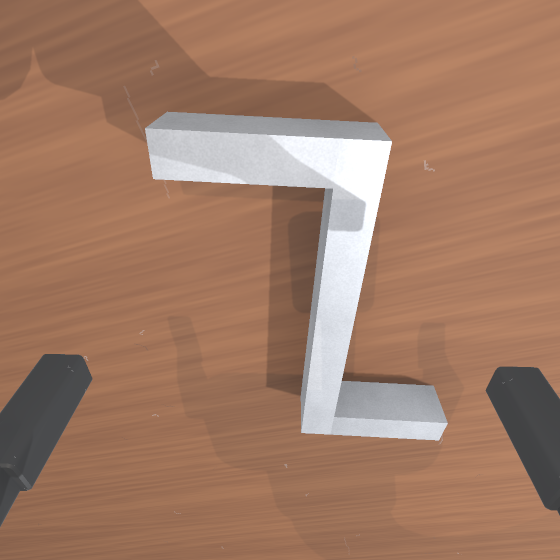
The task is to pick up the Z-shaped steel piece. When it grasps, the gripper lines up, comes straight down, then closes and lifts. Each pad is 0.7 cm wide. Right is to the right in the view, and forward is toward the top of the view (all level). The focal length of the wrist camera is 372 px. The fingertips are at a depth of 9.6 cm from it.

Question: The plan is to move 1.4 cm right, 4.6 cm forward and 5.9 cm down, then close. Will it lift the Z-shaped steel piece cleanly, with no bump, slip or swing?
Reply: No.

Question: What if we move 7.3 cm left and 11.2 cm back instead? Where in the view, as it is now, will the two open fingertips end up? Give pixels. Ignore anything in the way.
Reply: (1, 535) and (234, 545)

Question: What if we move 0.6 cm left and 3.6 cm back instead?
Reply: (102, 444) and (430, 455)

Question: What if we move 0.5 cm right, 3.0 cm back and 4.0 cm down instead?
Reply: (171, 340) and (434, 347)

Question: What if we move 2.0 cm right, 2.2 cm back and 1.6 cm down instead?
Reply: (191, 377) and (509, 386)

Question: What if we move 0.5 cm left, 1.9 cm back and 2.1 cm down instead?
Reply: (119, 355) and (427, 364)

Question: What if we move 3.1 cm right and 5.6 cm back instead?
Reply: (225, 480) and (527, 491)

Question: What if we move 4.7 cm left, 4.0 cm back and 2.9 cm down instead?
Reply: (33, 375) and (298, 383)

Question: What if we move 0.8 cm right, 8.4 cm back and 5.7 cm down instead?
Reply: (201, 393) and (403, 399)
